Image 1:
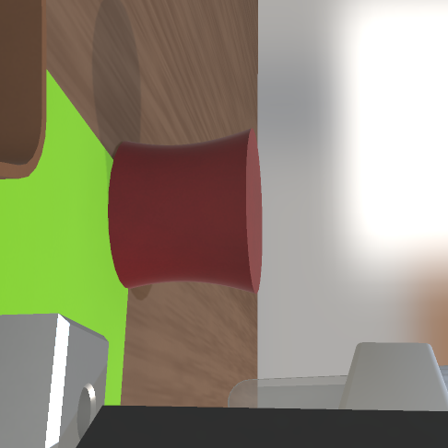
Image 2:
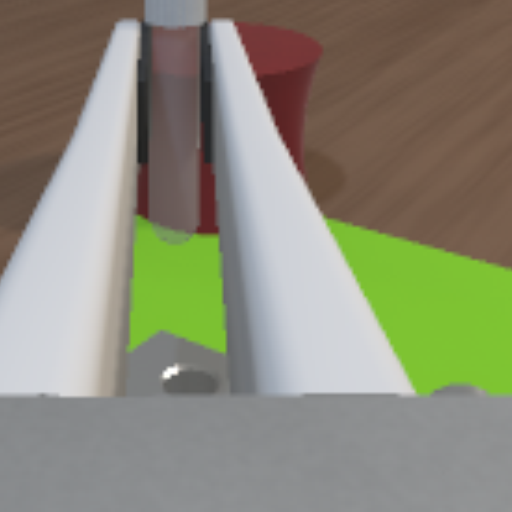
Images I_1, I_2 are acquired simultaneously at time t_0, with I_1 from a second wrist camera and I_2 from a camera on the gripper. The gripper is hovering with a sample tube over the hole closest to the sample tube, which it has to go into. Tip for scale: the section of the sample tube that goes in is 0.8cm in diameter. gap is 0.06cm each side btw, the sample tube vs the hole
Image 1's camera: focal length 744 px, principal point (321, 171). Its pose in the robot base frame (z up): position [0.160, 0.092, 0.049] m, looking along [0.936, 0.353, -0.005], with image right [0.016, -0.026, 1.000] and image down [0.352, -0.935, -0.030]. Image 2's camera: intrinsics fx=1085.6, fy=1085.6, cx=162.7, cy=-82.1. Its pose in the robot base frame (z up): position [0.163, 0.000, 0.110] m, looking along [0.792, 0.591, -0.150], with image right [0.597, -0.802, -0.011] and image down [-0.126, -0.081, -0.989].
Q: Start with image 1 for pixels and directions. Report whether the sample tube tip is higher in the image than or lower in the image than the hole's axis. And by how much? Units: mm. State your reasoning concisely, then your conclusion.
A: Tip at (228, 403), hole at (86, 413)
Gap along the axis ≈ 26.4 mm
Pushed straight in, it lands at (82, 407)
Its miss has a component of 6.0 px up in the image
Scale that way ≈ 5.77 px/mm
Offset = 6.0 / 5.77 = 1.0 mm
=> 1.0 mm higher
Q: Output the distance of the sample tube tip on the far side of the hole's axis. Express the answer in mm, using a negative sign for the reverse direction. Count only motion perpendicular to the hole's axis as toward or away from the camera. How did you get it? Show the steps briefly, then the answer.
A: Image 1: tip at (228, 403), hole at (86, 413)
Image 2: tip at (174, 241), hole at (190, 381)
Let g be the gap along the axis, d the offset away from image 1's camera, and s the offset downward in image 1
s ≈ -1.0 mm
In image 1 it looks 24.3 mm out along the axis: 0.95 g + 0.3 d = 24.3
In image 2 it looks -2.4 mm across the axis (right is positive): 0.53 d + 0.85 s = -2.4
Solving: g = 26.5 mm, d = -2.9 mm
=> -2.9
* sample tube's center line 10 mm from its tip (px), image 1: (283, 400)
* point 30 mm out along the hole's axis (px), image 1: (250, 408)
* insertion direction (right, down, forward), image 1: [-1.00, 0.03, 0.01]
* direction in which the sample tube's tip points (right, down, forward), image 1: [-1.00, 0.03, -0.04]
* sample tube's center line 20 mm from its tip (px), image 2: (175, 123)
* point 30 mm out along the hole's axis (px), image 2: (189, 215)
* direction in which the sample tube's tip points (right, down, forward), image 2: [0.00, 0.99, 0.11]
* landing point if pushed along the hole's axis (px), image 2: (176, 387)
